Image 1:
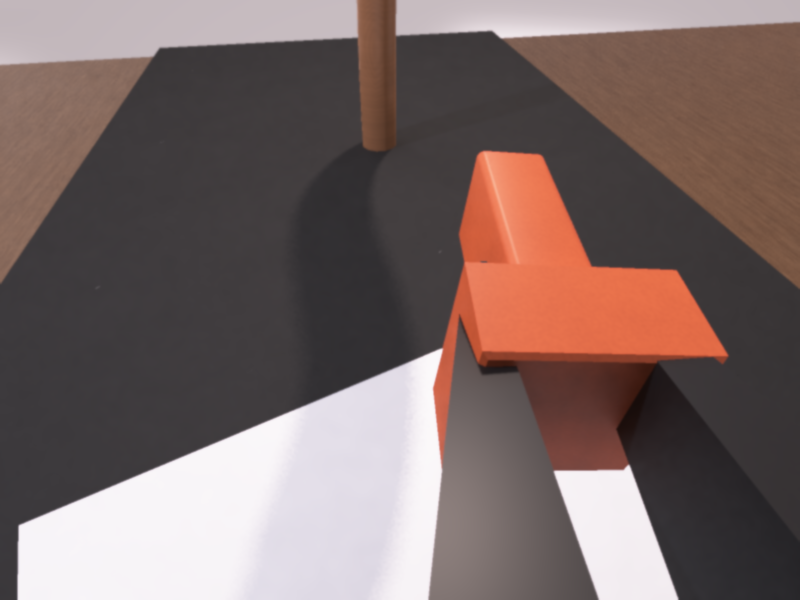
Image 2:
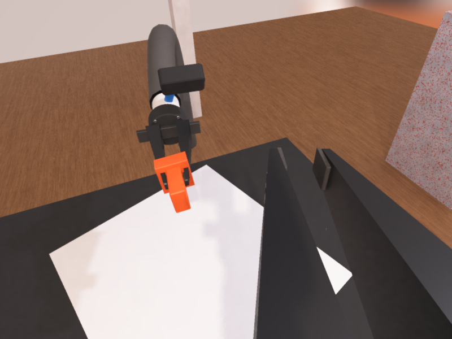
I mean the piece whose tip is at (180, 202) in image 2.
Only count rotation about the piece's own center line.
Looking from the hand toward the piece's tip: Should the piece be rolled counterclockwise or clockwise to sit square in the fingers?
counterclockwise

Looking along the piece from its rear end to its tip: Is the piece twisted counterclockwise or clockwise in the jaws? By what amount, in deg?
clockwise, 6°

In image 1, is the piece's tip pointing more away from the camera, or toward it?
away

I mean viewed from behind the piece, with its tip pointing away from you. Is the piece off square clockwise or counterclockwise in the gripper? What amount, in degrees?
clockwise, 6°

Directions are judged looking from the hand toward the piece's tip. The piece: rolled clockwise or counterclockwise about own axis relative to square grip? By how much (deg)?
clockwise, 6°
